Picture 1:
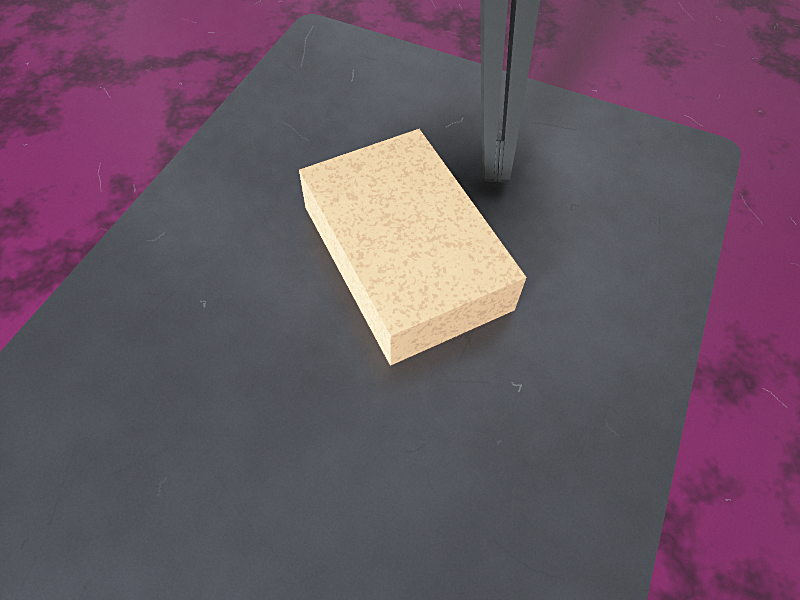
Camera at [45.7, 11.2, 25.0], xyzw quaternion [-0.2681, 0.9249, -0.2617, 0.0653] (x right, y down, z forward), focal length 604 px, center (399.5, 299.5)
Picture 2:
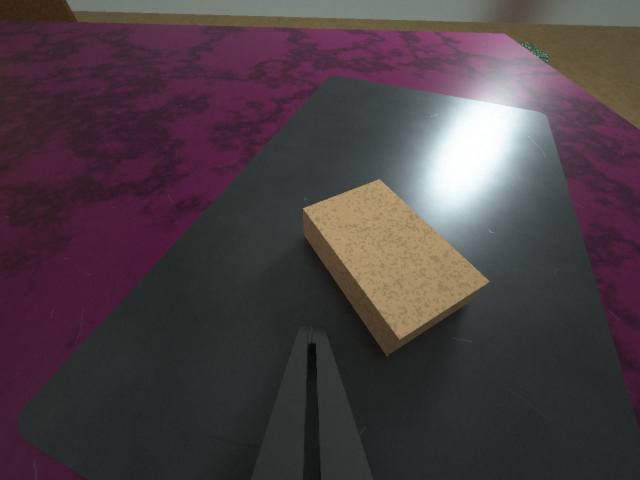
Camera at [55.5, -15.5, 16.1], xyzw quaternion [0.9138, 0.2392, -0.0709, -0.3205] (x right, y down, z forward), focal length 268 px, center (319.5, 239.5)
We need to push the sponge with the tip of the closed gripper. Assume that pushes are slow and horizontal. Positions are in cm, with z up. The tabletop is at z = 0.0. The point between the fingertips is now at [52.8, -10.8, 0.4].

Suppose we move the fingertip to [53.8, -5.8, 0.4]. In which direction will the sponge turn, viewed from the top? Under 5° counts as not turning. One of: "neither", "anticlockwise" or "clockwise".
neither
